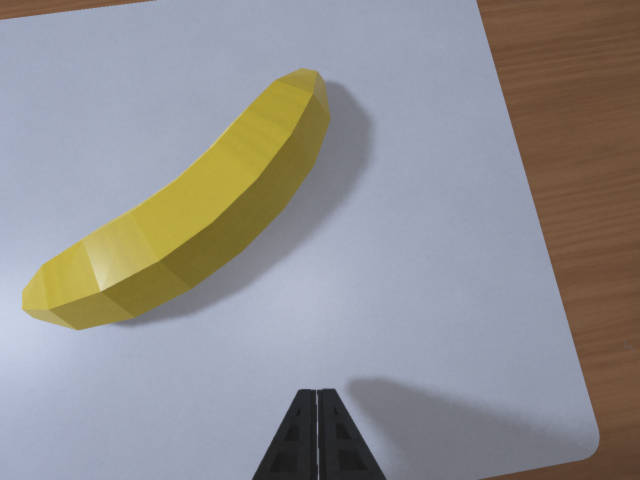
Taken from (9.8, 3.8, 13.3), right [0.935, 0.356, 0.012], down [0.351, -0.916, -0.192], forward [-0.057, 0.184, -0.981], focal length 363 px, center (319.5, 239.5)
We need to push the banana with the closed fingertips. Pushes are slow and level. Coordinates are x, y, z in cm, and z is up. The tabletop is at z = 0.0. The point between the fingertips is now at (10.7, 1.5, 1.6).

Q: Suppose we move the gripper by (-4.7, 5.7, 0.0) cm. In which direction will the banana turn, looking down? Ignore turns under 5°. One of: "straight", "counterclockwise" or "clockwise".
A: counterclockwise
